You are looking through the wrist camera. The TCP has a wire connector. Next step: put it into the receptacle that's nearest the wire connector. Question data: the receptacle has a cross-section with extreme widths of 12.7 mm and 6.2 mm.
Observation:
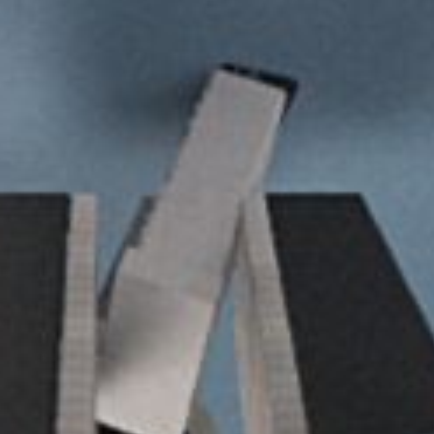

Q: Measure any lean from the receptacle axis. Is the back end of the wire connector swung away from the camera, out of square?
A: No

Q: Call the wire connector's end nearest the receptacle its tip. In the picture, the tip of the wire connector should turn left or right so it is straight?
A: left

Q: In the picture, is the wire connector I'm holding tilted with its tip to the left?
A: No

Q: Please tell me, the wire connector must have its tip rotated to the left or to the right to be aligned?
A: To the left.

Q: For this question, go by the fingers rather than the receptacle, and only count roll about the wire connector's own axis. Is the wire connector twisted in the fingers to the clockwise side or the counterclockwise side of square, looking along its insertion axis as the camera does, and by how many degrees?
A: the clockwise side, 8 degrees

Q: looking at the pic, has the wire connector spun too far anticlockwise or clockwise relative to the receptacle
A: anticlockwise

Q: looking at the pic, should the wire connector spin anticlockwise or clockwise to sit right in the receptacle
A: clockwise

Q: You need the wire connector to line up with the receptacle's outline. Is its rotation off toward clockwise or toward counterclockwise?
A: It's off toward counterclockwise.
